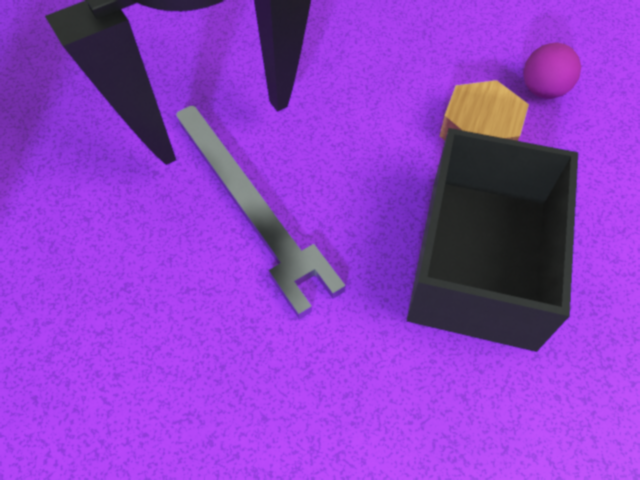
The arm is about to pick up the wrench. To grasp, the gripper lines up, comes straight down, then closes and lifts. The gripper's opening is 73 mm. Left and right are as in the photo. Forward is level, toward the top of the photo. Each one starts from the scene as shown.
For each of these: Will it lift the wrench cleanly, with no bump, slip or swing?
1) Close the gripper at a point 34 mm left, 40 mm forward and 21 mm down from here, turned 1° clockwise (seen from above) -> No
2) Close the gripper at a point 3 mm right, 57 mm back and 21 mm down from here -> Yes
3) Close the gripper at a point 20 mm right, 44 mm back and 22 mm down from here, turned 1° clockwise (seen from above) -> Yes
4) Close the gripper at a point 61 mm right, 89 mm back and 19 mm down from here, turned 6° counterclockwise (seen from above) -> Yes
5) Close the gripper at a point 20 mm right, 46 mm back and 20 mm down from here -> Yes
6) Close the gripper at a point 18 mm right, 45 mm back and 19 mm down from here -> Yes
